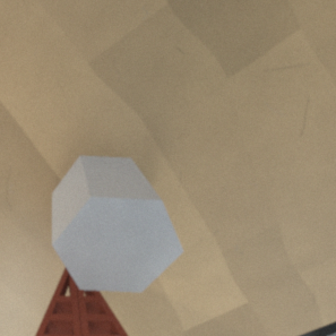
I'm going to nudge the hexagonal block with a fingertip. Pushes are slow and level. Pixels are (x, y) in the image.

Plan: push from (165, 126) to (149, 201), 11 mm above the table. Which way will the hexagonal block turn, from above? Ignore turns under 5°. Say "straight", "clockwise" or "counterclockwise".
clockwise
